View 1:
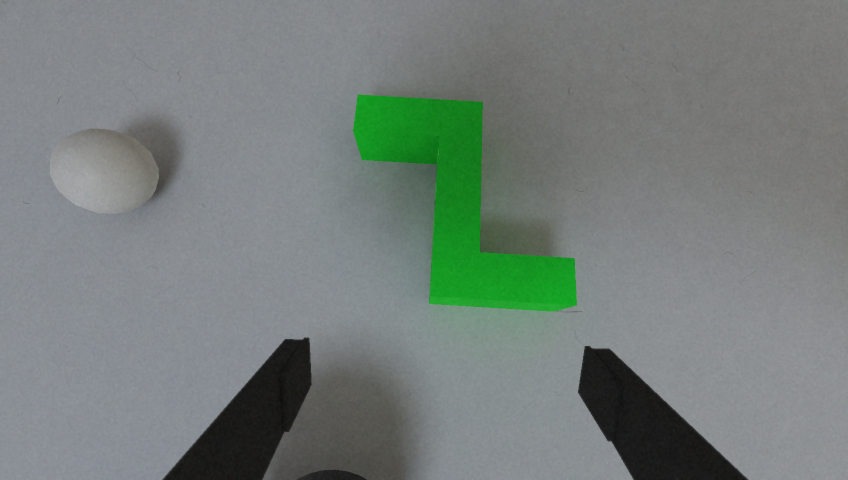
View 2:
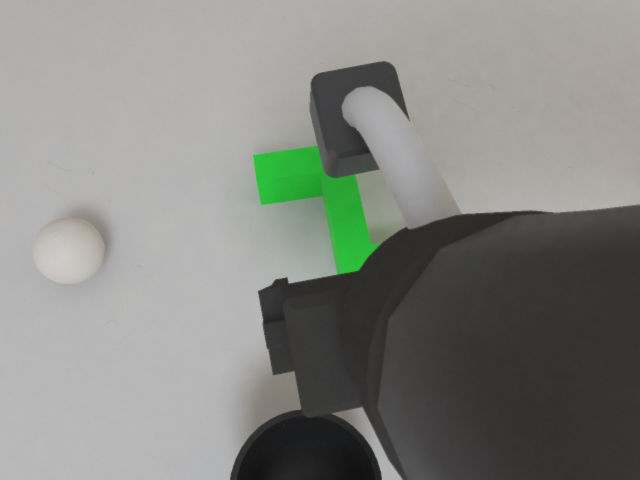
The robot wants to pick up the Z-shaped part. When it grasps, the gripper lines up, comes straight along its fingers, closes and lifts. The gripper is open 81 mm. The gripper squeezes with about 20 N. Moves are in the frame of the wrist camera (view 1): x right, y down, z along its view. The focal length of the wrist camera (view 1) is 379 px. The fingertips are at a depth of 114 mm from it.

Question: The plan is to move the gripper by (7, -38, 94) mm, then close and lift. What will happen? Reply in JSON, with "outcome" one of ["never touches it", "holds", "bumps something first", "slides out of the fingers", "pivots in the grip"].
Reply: {"outcome": "bumps something first"}

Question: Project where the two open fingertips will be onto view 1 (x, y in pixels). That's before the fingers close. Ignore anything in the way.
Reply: (374, 236) and (522, 241)

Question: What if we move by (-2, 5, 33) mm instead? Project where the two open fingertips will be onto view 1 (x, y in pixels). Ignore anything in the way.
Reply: (331, 346) and (540, 352)

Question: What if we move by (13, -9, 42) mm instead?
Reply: (373, 306) and (570, 312)

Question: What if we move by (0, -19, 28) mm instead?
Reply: (333, 285) and (550, 291)
